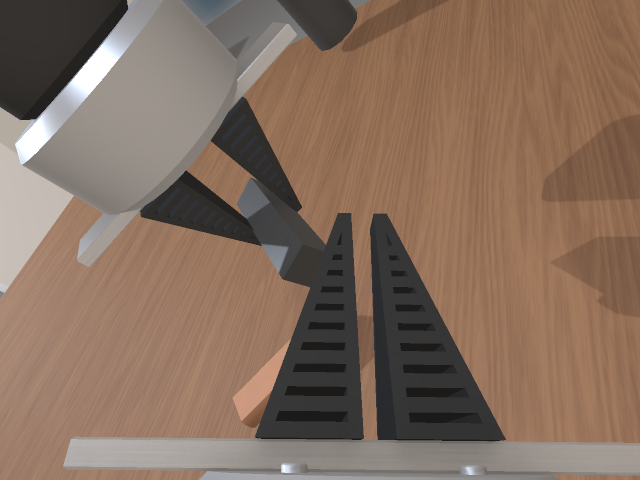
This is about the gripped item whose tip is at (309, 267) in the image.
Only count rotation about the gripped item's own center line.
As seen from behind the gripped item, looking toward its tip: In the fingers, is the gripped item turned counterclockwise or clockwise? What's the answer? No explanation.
Clockwise
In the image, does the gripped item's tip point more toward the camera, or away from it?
Toward
